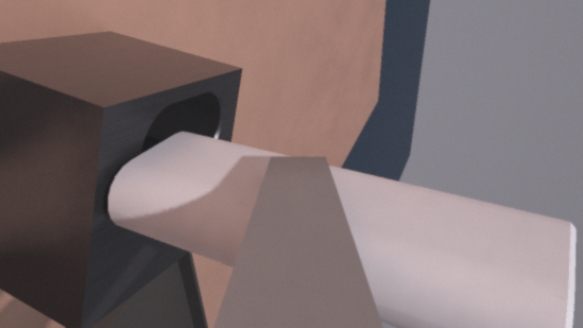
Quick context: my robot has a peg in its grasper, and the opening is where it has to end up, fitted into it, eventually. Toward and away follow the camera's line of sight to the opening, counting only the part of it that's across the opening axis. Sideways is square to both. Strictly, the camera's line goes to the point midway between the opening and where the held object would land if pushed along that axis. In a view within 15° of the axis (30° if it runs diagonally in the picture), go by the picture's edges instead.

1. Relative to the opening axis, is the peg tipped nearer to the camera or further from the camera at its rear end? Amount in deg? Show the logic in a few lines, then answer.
If it were straight, the peg would be seen about 58° from end-on
It's seen about 51° from end-on
Its rear end leans 58 - 51 = 7° nearer to the camera, so its leading end points further from the camera
=> nearer, 7°
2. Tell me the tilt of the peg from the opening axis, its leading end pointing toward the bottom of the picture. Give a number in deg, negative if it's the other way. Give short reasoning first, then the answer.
Leading end at [154, 175]
50 mm back along its center line: [289, 215]
If it were straight, that would be at [292, 231]
The difference has a component of 14.7 px toward the top of the picture
At about 3.7 px/mm, that's 14.7 / 3.7 = 4.0 mm
Its rear end leans asin(4.0 / 50) = 5° that way, so its leading end points toward the bottom of the picture
=> 5
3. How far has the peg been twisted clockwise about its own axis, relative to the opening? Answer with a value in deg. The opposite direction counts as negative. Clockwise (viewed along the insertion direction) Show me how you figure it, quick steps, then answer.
Across its leading end, its midline runs from [151, 149] to [157, 201]
Matched to the opening, that would run from [155, 147] to [154, 203]
So it's rolled about 9° anticlockwise
=> -9
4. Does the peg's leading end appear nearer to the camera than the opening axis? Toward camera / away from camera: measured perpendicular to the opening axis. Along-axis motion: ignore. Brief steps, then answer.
Leading end at [154, 175], opening at [186, 134]
Gap along the axis ≈ 3.0 mm
Pushed straight in, it lands at [147, 172]
Its miss has a component of 21.5 px nearer to the camera
Scale that way ≈ 1.56 px/mm
Offset = 21.5 / 1.56 = 13.8 mm
=> yes
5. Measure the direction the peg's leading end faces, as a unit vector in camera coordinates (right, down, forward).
[-0.88, -0.11, 0.45]
